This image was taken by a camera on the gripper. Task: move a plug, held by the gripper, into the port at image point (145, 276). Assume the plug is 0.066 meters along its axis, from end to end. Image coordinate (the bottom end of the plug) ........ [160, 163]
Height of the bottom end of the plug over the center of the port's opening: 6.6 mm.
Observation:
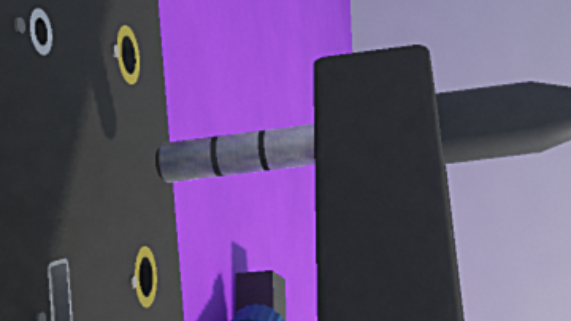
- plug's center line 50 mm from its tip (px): [476, 124]
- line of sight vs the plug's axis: 72°
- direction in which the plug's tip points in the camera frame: [-0.99, 0.13, 0.07]
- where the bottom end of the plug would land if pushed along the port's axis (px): [119, 167]
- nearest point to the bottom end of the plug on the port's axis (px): [184, 273]
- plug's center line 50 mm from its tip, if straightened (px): [477, 132]
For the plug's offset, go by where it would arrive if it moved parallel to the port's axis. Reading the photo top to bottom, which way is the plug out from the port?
Toward the top
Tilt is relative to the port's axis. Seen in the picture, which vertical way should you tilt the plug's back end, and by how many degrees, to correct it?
Down, 2°
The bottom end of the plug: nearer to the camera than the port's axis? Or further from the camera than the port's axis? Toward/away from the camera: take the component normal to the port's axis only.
nearer
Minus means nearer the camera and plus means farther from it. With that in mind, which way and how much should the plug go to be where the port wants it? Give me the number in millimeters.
+8.6 mm
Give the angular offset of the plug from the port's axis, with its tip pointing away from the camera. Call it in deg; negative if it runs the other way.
-1
